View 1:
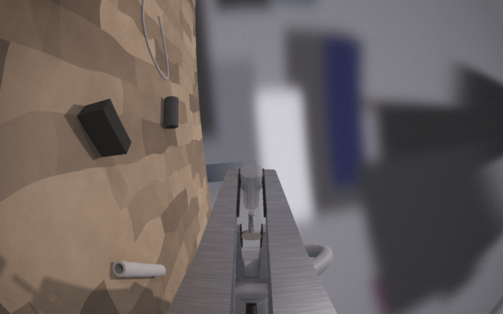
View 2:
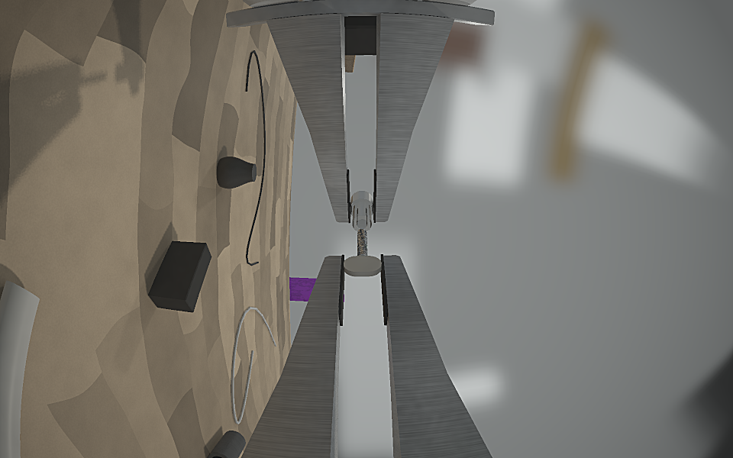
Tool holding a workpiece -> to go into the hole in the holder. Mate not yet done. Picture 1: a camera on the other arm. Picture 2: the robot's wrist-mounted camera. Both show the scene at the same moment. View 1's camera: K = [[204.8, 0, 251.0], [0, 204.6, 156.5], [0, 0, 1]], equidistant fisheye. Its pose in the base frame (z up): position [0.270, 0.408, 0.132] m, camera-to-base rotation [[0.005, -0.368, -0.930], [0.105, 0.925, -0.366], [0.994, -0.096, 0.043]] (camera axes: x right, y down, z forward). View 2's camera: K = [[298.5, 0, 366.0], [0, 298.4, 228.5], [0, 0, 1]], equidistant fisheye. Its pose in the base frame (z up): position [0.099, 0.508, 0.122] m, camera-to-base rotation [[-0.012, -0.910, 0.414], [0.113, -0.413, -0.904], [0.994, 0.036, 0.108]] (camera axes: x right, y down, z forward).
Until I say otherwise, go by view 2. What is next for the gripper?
It's lined up and straight, so push it straight in.
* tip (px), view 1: [251, 212]
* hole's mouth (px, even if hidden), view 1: [251, 204]
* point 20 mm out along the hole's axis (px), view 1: [251, 225]
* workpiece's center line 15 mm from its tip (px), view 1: [251, 227]
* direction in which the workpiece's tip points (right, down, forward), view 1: [0.00, -0.84, -0.54]
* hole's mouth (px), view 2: [362, 224]
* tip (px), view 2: [362, 232]
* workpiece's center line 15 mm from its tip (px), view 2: [362, 252]
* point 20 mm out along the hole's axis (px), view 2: [362, 249]
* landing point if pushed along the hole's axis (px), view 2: [362, 224]
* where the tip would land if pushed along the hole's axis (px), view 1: [251, 204]
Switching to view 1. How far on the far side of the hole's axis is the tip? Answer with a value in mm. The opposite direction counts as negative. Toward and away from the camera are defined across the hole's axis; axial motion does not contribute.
0.0
